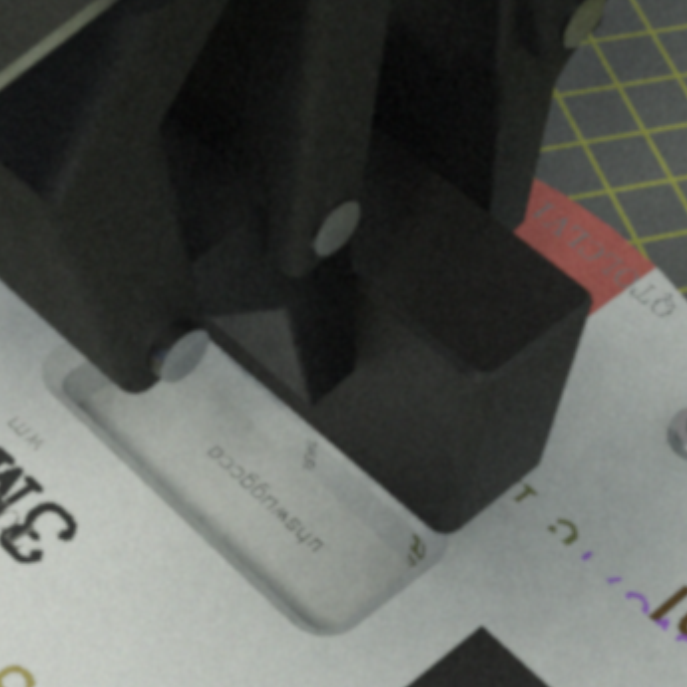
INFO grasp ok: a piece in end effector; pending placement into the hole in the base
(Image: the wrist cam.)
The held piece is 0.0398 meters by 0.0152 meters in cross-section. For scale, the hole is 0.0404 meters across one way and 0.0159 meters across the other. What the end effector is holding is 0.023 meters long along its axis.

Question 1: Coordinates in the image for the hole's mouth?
(242, 452)
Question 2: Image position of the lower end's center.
(350, 378)
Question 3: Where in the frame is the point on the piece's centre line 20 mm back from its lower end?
(372, 231)
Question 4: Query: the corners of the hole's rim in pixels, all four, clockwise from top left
(51, 369), (169, 295), (439, 537), (323, 627)
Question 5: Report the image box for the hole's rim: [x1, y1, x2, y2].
[51, 295, 439, 627]
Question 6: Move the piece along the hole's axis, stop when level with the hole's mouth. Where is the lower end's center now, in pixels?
(344, 417)
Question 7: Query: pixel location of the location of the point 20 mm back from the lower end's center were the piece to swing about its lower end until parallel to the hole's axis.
(373, 231)
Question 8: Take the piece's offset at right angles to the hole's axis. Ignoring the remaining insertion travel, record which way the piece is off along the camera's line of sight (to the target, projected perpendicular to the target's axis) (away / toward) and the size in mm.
Away, 6 mm
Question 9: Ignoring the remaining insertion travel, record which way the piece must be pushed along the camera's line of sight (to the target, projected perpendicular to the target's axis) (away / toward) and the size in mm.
Toward, 6 mm
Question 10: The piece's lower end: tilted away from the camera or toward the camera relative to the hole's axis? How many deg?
0 degrees
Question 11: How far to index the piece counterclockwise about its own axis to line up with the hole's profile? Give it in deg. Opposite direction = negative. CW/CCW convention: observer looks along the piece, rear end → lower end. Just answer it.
-1
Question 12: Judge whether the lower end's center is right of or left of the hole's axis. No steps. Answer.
right
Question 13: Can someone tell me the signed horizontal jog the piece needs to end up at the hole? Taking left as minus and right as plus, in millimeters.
-10 mm
